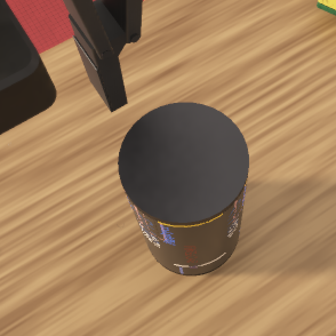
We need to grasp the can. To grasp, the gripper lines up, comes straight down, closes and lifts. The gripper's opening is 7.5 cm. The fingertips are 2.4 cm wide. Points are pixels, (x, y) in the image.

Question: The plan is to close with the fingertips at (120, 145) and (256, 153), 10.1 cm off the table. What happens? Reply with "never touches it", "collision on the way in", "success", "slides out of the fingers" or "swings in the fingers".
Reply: success
